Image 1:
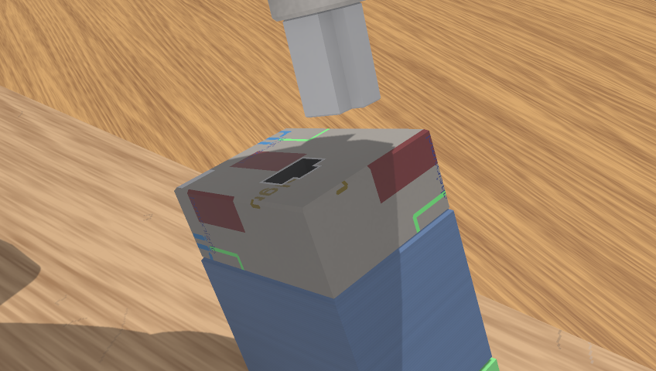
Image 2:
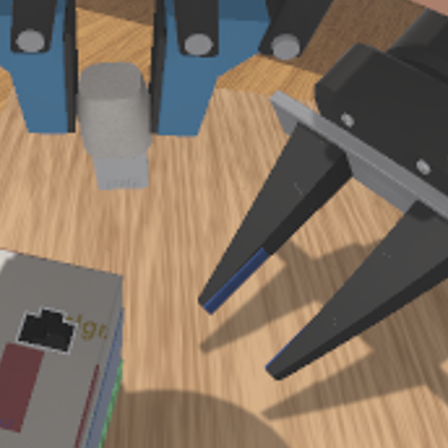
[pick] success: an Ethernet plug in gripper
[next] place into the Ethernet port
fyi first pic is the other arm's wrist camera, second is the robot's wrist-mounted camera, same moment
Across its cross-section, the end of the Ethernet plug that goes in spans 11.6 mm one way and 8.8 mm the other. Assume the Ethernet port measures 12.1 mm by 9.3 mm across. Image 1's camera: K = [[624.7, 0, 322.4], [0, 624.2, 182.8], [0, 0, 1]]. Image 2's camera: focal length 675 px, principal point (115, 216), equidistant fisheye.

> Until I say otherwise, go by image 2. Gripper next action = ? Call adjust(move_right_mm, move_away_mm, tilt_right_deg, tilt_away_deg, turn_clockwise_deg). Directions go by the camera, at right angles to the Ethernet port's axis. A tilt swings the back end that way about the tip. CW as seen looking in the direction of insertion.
adjust(-20.2, -30.2, 6, -2, 13)
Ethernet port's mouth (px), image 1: (292, 170)
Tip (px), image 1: (343, 106)
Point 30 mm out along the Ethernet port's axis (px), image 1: (245, 37)
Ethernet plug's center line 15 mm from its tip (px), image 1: (322, 10)
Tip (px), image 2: (123, 178)
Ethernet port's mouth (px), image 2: (46, 332)
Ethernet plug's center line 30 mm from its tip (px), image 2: (111, 88)
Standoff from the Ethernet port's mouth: 18.3 mm
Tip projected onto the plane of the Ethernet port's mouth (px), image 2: (122, 219)
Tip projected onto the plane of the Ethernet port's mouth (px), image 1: (375, 208)
